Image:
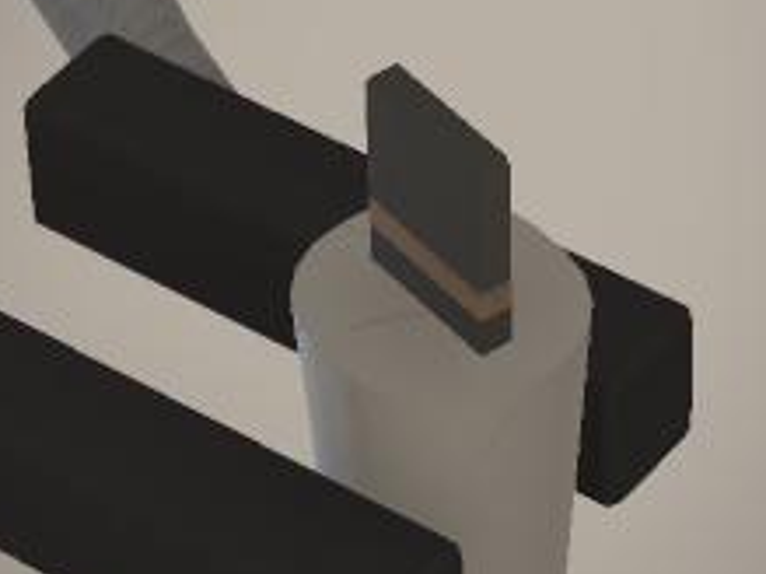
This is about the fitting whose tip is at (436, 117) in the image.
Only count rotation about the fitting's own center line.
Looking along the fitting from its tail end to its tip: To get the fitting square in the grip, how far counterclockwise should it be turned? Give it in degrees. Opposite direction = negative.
-17
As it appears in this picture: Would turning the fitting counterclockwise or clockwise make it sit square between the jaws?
counterclockwise
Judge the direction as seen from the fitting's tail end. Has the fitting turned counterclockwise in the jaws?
yes
